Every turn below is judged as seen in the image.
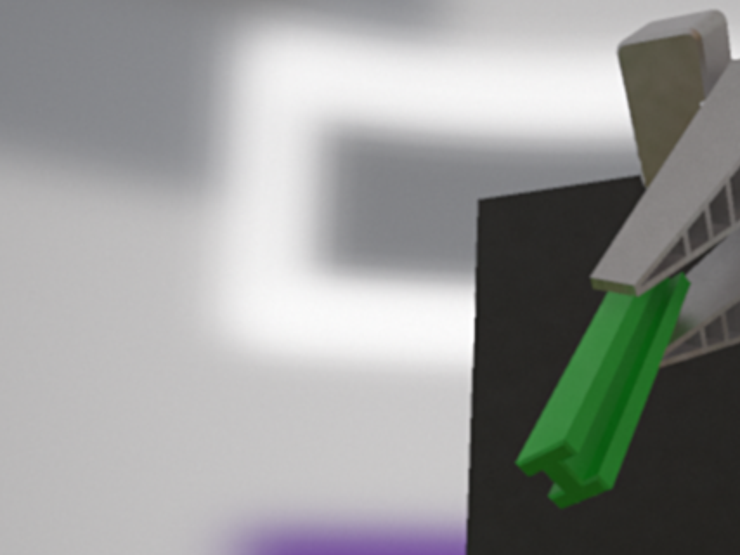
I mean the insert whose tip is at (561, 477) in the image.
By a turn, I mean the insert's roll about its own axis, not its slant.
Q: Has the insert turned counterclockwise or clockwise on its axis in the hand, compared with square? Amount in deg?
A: 28° counterclockwise
